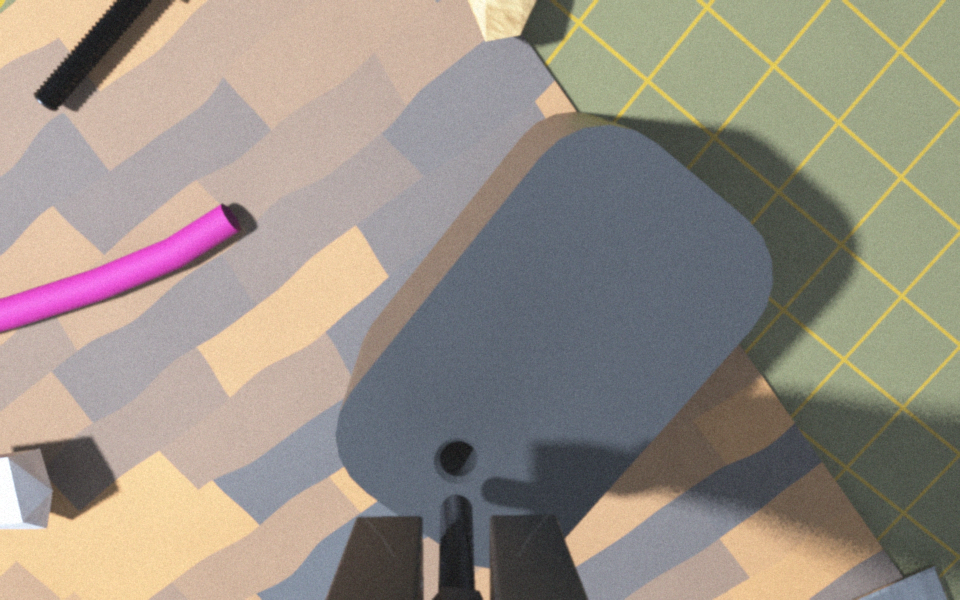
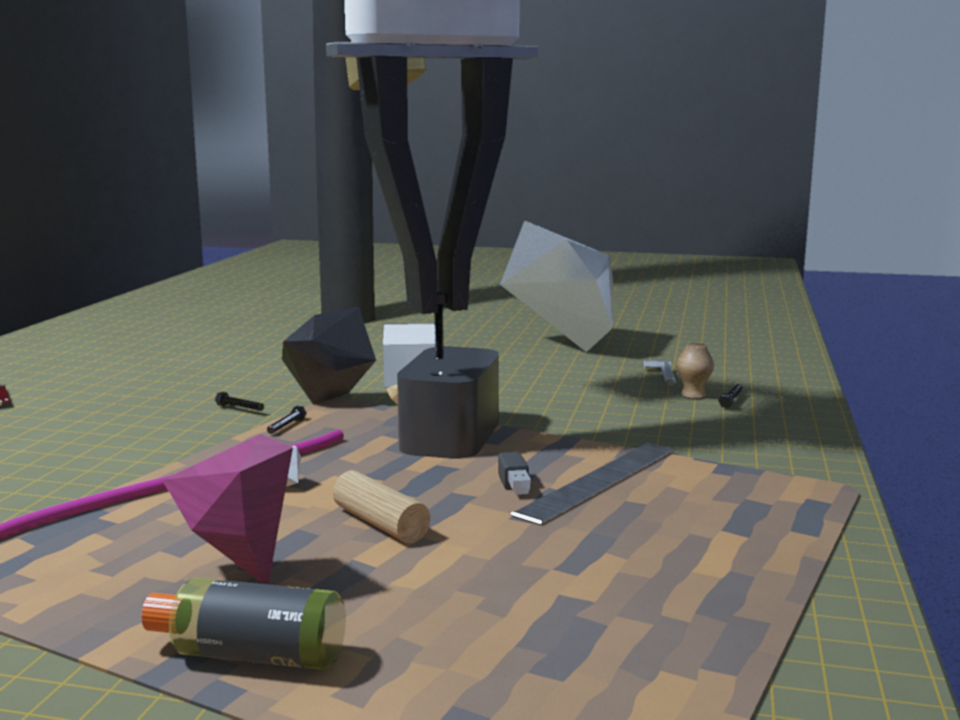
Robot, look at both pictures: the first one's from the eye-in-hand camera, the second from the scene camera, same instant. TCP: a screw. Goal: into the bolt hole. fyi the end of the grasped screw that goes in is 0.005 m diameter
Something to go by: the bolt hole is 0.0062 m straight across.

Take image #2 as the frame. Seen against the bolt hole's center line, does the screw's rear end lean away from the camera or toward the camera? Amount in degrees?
0°

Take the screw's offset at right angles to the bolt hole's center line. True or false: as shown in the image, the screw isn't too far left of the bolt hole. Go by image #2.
True

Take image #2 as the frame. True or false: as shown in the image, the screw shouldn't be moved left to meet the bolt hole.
False

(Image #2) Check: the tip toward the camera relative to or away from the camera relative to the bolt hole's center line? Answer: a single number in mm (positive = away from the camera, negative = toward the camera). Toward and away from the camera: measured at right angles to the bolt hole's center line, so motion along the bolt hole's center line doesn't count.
-4

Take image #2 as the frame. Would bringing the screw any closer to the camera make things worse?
Yes

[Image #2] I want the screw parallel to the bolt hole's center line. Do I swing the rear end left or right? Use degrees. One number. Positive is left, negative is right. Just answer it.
0
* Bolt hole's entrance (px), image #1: (458, 461)
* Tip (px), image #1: (456, 508)
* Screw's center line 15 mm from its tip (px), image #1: (456, 558)
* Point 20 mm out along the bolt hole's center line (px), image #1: (459, 518)
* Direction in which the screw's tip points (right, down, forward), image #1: [-0.03, -0.24, 0.97]
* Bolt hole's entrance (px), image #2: (437, 373)
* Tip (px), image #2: (439, 358)
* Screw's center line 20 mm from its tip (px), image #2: (438, 320)
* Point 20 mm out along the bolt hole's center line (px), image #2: (436, 336)
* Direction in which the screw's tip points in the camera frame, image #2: [0.00, 0.97, 0.26]
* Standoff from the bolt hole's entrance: 9 mm
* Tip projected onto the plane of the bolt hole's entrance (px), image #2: (439, 375)
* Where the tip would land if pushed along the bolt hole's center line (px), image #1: (456, 483)

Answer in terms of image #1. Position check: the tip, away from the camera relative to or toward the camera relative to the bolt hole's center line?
Away

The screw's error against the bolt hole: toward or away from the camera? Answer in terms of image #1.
Away
